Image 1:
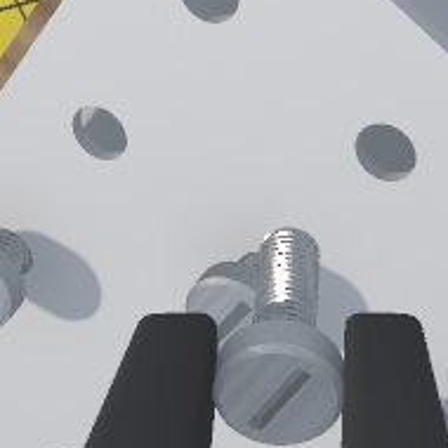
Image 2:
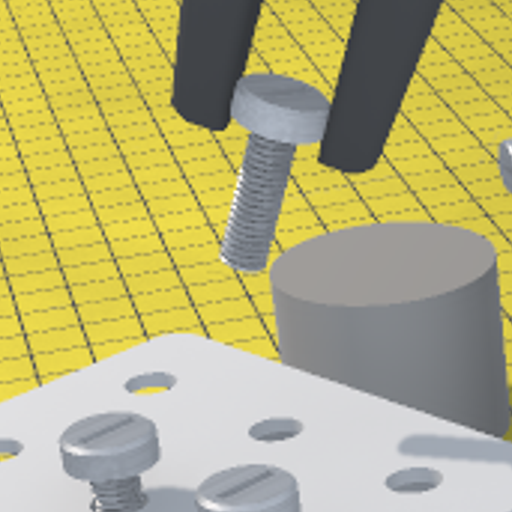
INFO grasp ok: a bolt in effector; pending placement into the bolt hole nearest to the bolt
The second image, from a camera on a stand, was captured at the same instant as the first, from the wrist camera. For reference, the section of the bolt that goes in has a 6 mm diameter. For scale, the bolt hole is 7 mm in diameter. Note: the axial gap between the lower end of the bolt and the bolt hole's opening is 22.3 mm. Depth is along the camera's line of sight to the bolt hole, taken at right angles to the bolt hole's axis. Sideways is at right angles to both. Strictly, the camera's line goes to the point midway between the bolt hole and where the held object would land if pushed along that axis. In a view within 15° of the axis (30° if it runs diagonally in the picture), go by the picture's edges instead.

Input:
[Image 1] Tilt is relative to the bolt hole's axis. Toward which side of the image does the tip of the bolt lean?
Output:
Left
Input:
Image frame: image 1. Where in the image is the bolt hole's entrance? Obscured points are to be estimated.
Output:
(385, 152)
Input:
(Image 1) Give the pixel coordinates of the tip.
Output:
(289, 251)
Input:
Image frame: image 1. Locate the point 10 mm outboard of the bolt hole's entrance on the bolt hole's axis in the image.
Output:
(351, 199)
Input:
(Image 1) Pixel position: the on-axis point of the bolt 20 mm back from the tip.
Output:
(280, 380)
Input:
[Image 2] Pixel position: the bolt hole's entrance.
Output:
(276, 429)
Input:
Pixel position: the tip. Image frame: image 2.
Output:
(242, 261)
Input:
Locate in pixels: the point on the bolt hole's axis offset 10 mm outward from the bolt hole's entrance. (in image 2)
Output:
(266, 356)
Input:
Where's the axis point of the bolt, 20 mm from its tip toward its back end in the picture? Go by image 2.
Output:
(280, 112)
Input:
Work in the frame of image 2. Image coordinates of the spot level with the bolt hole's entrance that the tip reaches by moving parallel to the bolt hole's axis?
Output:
(265, 426)
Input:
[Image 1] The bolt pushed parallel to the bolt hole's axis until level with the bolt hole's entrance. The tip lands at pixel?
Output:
(371, 143)
